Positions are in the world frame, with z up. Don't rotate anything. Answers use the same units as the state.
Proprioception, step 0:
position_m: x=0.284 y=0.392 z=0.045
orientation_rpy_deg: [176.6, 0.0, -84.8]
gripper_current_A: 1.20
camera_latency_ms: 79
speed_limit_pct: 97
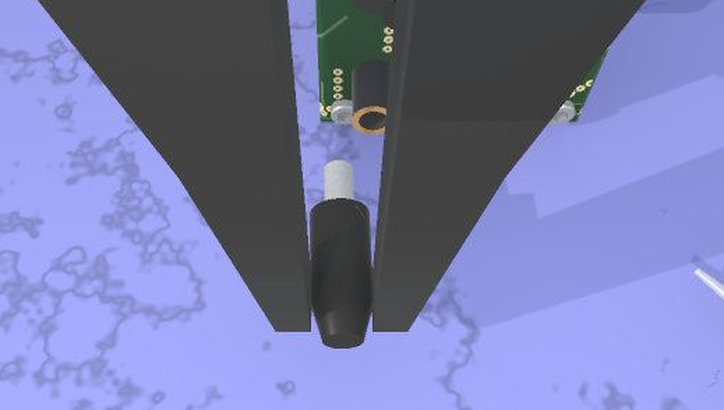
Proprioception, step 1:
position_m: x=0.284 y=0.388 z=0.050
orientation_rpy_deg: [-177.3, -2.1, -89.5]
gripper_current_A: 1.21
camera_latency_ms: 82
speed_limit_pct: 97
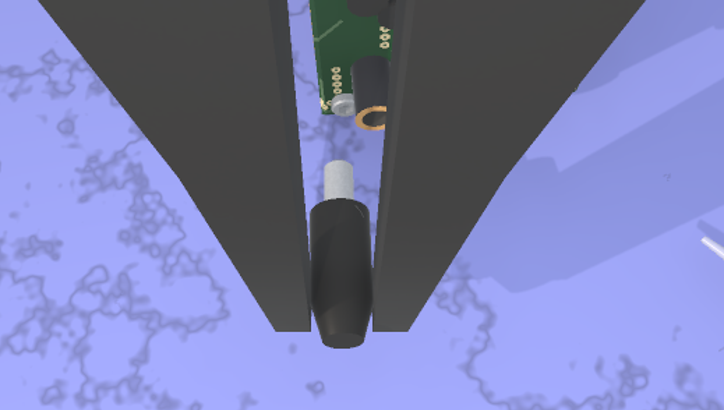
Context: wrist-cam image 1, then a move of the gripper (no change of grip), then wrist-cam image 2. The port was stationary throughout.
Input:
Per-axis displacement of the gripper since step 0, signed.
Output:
x=0.000 y=-0.004 z=0.005

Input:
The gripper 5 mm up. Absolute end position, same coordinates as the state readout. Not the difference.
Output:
x=0.284 y=0.388 z=0.055
